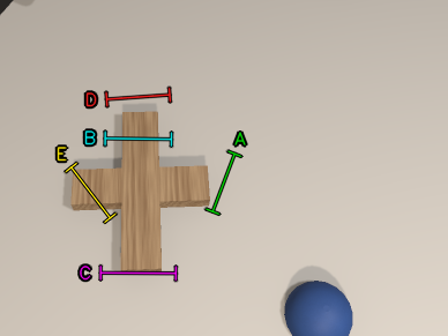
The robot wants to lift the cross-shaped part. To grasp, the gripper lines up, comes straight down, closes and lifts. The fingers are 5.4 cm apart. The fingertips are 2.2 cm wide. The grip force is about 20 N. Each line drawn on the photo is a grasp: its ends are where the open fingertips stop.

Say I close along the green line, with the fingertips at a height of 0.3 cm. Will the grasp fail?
Yes
